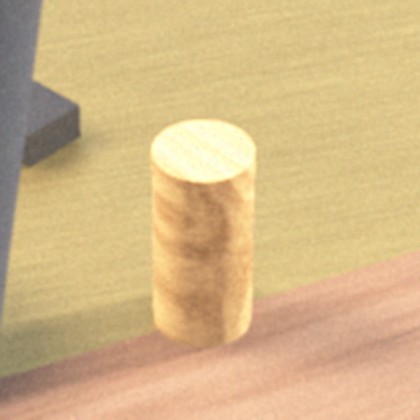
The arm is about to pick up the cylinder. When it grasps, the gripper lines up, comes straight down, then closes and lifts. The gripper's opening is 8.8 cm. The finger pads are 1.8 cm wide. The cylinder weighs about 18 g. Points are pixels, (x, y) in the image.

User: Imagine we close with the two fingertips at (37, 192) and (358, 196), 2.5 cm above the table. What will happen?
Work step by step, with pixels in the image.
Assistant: Way in: clear.
The fingers overlap it by 3.1 cm from their tips.
They only catch its edge, so the first finger pushes it aside.
Answer: A finger catches its edge, and pushes it aside.
